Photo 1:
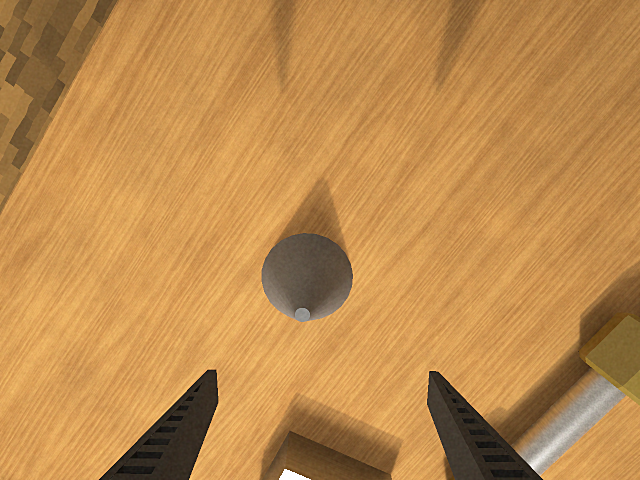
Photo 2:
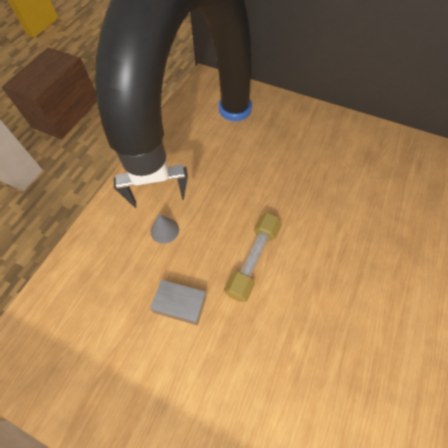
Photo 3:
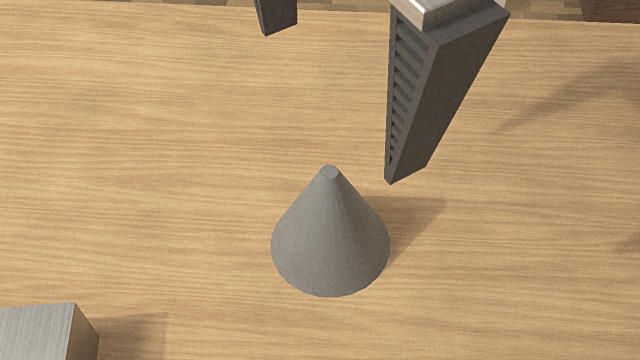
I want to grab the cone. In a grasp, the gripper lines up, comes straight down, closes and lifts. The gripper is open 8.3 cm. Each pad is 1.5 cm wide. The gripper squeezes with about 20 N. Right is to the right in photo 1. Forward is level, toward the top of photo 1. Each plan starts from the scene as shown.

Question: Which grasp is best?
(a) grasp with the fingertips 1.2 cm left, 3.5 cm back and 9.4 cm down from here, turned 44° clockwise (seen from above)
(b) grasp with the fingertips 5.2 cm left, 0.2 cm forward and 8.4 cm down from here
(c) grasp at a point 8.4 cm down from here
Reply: (c)

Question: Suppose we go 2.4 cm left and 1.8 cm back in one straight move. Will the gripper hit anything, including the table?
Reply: No

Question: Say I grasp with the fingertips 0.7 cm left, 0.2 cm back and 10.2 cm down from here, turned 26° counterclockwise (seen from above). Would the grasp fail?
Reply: No.

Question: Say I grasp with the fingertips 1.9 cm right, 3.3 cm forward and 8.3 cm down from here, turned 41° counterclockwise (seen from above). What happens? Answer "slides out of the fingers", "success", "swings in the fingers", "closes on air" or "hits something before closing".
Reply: hits something before closing

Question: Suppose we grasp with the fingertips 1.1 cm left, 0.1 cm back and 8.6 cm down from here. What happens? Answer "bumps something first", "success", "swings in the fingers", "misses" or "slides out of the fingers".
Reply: success

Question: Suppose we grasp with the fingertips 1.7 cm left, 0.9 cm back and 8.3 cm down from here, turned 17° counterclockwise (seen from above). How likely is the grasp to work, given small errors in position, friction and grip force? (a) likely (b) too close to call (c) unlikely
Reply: b
